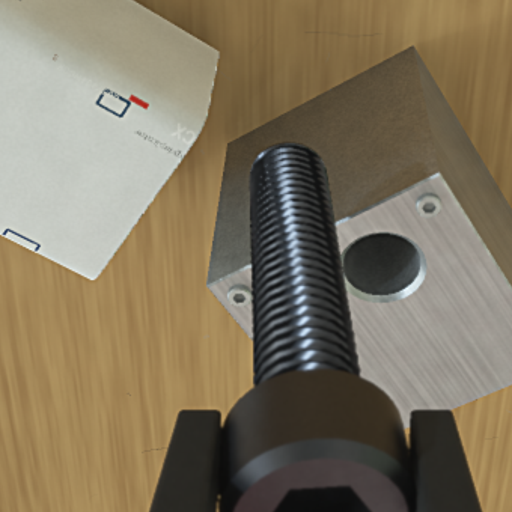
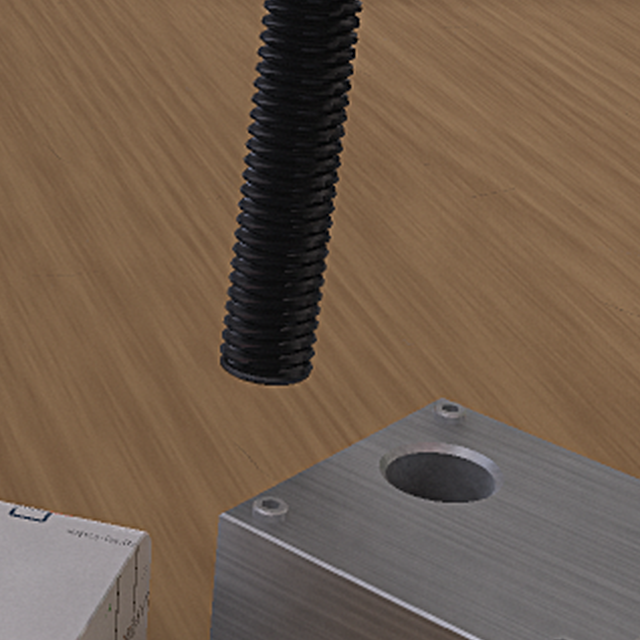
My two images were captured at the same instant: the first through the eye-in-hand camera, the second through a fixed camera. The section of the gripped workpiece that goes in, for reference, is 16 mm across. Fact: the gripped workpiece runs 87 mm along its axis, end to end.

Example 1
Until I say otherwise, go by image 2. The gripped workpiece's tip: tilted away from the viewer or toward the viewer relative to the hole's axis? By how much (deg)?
toward, 4.6°

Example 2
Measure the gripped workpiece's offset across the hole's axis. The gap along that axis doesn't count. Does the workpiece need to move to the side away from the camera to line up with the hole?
No

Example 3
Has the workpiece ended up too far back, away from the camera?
Yes

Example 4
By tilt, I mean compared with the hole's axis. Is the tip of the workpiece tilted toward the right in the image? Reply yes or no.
no
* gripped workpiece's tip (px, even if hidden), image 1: (288, 175)
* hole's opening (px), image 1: (381, 268)
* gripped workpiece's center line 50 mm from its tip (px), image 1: (302, 332)
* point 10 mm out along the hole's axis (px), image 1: (384, 297)
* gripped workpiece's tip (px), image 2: (264, 368)
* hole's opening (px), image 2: (441, 471)
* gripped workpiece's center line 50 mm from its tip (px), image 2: (302, 81)
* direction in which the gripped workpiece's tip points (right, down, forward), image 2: [-0.08, 0.93, 0.36]
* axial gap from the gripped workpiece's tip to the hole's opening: 6.3 mm
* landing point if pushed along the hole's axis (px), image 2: (261, 402)
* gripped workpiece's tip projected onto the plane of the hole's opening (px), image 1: (288, 158)

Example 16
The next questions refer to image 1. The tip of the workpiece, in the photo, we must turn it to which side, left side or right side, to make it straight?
right

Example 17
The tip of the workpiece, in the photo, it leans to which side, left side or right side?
left
